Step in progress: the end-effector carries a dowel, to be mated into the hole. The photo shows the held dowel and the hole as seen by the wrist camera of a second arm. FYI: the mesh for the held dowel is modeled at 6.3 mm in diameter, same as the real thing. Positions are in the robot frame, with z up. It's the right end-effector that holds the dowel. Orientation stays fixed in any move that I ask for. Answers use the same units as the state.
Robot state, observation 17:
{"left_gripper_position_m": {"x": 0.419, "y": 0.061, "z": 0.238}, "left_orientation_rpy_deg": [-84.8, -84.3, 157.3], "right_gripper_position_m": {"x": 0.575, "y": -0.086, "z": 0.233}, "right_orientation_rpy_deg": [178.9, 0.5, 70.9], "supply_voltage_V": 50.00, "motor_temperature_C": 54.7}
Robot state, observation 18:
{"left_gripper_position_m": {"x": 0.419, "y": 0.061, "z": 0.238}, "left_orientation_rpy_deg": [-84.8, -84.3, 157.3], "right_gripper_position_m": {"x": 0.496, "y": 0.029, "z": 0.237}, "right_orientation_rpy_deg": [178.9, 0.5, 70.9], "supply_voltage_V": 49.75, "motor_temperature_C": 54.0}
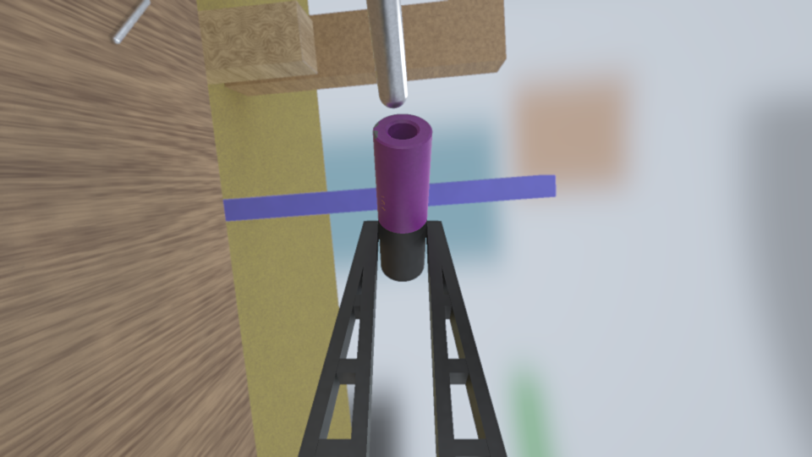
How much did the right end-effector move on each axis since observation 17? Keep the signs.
{"x": -0.079, "y": 0.115, "z": 0.004}

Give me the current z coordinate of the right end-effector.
0.237 m
